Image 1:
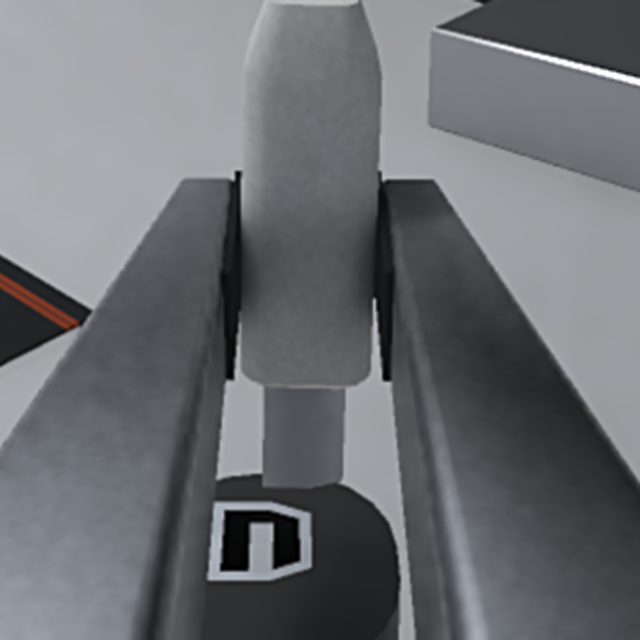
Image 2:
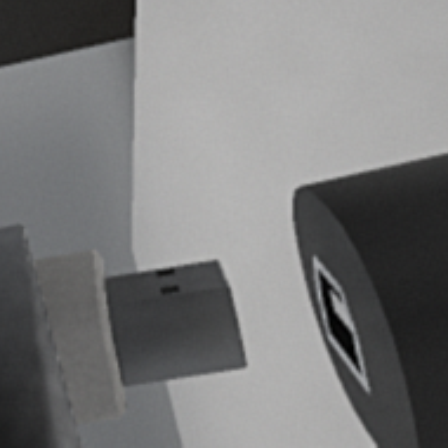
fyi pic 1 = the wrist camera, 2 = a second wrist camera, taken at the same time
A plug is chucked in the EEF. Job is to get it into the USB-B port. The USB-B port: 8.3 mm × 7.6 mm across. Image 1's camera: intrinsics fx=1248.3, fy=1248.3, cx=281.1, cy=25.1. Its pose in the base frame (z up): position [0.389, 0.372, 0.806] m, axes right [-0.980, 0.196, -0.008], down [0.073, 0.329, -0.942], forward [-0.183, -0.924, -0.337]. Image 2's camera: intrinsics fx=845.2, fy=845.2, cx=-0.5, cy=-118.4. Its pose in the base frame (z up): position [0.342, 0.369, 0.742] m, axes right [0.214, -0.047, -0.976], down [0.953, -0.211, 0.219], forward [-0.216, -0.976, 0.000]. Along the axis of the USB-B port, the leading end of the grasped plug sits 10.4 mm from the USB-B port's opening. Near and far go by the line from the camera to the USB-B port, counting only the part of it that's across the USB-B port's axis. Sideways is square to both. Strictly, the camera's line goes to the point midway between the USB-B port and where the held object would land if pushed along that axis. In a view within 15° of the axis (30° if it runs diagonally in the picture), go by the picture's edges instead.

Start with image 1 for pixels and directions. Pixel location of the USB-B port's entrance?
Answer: (261, 540)
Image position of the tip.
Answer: (302, 463)
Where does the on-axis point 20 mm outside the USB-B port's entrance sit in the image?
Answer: (258, 365)
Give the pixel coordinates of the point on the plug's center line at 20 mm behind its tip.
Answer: (307, 267)
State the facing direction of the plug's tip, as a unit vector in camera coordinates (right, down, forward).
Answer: [-0.02, 0.96, 0.26]
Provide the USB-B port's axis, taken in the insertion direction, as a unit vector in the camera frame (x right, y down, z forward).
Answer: [0.01, 0.94, 0.34]
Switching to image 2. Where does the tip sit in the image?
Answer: (232, 308)
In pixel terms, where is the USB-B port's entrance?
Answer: (337, 317)
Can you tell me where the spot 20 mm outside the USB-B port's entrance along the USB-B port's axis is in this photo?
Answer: (143, 360)
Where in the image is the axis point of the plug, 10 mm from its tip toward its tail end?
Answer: (132, 323)
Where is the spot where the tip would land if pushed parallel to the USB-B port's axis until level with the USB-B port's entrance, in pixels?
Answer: (334, 285)
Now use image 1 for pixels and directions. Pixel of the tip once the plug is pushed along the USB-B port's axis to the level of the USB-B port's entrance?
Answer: (302, 552)
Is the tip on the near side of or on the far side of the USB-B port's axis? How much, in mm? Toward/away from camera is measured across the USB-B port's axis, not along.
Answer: 1.7 mm to the near side
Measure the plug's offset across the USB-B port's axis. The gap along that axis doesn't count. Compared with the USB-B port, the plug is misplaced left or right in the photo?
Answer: Right
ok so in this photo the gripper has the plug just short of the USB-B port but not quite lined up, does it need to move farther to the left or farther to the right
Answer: farther to the left
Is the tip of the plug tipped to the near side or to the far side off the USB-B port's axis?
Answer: Near side
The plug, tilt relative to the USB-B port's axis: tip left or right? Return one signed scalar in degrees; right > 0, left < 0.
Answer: -1
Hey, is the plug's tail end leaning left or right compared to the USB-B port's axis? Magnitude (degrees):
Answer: 1° right
